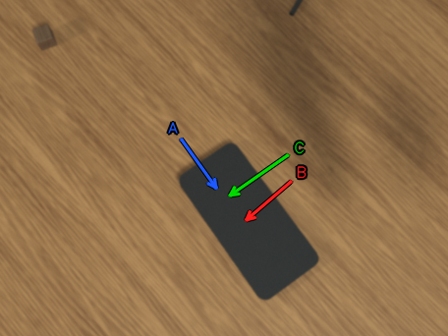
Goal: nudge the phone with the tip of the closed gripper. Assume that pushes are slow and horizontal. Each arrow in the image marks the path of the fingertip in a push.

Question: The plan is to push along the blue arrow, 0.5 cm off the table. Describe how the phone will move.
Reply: It slides along with almost no turn.
